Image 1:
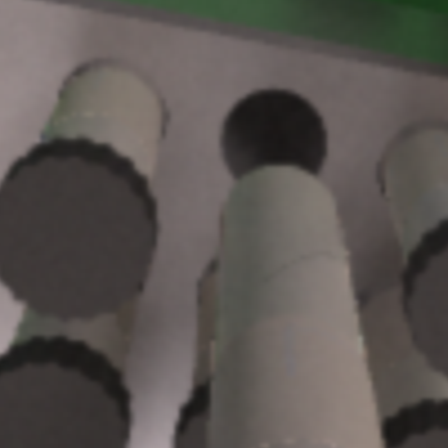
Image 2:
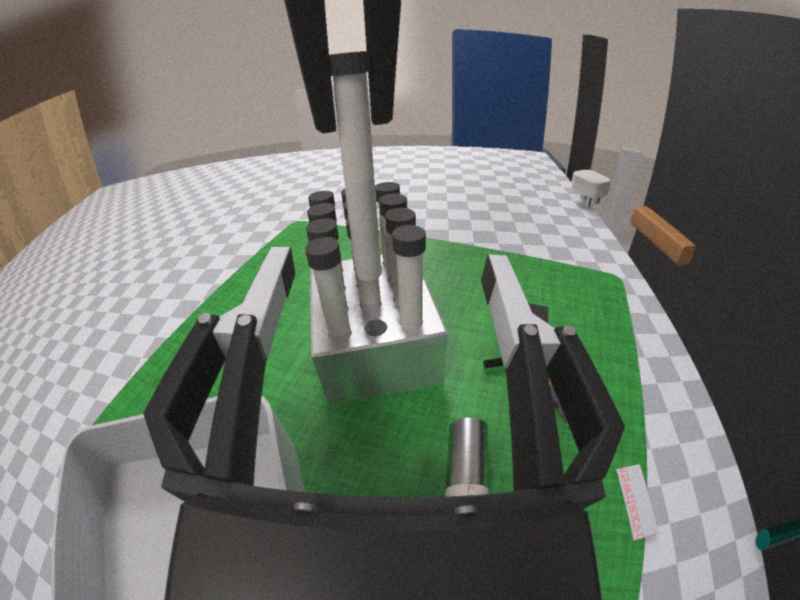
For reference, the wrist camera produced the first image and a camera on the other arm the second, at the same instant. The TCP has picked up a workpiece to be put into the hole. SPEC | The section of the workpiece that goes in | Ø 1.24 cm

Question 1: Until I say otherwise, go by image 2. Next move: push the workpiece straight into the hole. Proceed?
Yes. It's lined up and straight, so slide it straight in.
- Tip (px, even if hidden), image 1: (279, 222)
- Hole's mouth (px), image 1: (274, 143)
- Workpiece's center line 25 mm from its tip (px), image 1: (284, 296)
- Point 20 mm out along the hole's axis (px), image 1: (276, 183)
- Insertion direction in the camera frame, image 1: [-0.08, -0.46, 0.88]
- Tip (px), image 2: (369, 274)
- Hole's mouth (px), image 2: (375, 327)
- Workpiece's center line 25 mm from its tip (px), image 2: (364, 228)
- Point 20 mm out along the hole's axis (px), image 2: (372, 299)
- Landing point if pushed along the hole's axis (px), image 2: (375, 327)
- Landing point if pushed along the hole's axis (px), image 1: (274, 144)
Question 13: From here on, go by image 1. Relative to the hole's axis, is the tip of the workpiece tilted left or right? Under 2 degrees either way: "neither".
neither
